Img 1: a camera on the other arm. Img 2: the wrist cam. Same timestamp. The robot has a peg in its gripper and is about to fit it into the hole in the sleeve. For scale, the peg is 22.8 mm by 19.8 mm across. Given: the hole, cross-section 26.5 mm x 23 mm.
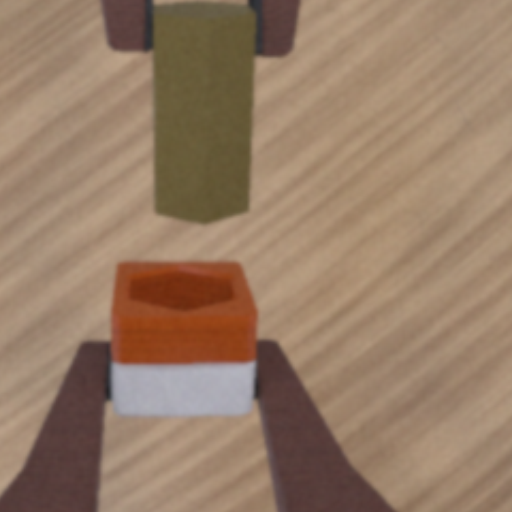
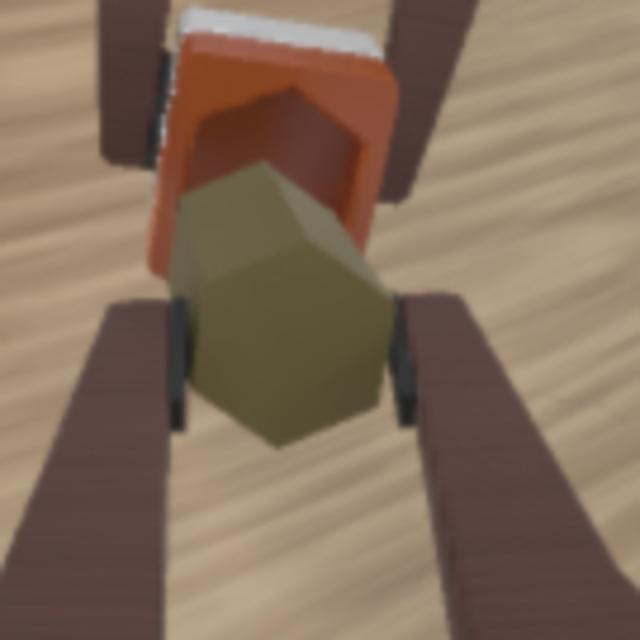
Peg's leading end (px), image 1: x=200, y=202
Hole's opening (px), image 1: x=181, y=286
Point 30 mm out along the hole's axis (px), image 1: x=183, y=151
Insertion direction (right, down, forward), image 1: [0.00, 0.98, 0.18]
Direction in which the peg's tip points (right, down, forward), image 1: [0.01, 0.94, 0.34]
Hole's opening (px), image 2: x=272, y=181
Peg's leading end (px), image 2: x=250, y=248
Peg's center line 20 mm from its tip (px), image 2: x=268, y=290
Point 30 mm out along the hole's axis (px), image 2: x=292, y=271
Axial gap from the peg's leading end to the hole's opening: 18.4 mm
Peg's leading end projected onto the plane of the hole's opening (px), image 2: x=241, y=195
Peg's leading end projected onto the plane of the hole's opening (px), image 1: x=198, y=281
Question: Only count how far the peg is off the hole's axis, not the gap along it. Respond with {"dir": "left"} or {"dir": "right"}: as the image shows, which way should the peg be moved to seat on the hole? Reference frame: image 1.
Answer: {"dir": "left"}
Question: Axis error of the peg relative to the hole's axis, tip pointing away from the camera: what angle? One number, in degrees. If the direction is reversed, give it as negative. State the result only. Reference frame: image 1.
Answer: +10
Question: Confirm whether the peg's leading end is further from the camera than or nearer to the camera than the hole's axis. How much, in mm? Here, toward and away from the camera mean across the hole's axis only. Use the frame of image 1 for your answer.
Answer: 2.9 mm further
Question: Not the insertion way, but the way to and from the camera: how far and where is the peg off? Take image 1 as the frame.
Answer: 2.9 mm too far from the camera
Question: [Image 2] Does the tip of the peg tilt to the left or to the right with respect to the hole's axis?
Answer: Left
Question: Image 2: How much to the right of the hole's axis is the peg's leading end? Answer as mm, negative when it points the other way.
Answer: -4.6
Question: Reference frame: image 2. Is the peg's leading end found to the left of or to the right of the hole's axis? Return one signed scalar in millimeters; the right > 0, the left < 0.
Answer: -4.6
